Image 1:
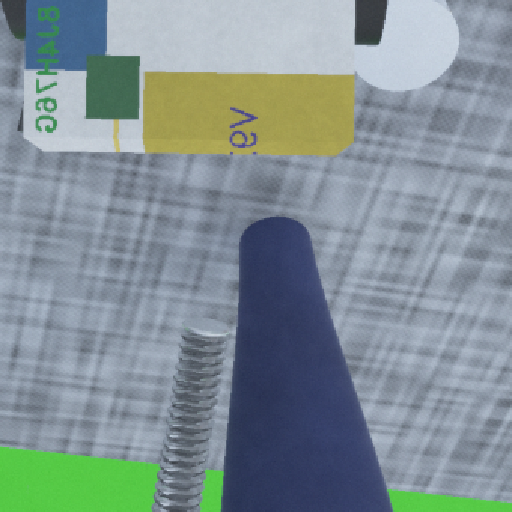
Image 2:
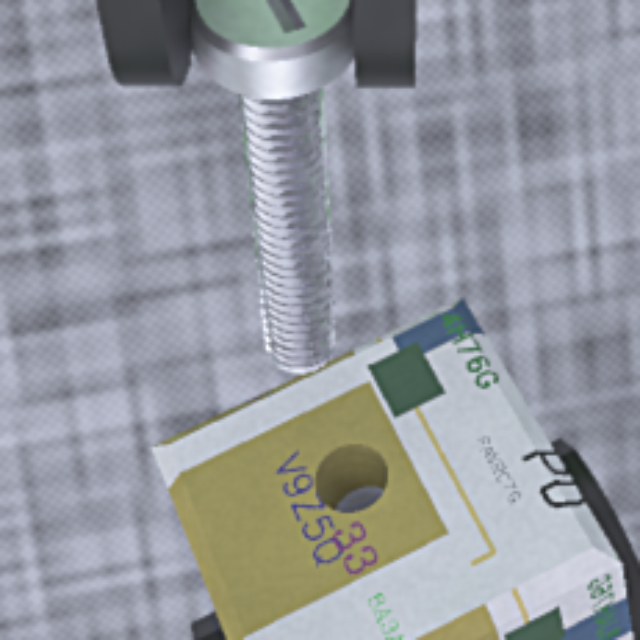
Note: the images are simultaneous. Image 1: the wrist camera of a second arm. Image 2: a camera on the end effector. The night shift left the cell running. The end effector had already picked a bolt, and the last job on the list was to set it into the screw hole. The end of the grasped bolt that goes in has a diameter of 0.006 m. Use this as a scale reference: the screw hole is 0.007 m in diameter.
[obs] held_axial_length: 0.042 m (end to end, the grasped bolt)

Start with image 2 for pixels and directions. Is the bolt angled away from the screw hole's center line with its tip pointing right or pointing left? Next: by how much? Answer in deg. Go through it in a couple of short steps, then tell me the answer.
Tip at (300, 344)
30 mm back along its center line: (282, 112)
If it were straight, that would be at (215, 119)
The difference has a component of 65.5 px right
At about 14.21 px/mm, that's 65.5 / 14.21 = 4.6 mm
Its tail end leans asin(4.6 / 30) = 9° that way, so its tip points left
=> 9 degrees left

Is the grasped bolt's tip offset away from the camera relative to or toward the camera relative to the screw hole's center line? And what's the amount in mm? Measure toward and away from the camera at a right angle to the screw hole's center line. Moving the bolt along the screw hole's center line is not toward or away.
0.0 mm
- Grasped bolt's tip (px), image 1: (206, 324)
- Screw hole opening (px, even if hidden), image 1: (209, 131)
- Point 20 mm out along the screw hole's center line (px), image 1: (206, 296)
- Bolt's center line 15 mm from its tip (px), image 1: (185, 451)
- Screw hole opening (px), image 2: (351, 477)
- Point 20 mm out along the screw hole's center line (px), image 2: (308, 365)
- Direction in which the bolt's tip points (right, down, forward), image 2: [0.02, 0.70, 0.72]
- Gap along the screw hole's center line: 23.3 mm
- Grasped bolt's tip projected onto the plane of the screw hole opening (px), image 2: (351, 478)
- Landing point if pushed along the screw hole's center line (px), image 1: (209, 131)

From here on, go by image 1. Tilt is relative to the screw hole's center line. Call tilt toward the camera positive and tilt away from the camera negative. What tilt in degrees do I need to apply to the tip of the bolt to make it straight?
+3°

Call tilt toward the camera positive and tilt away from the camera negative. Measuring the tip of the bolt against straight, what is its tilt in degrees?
-3°
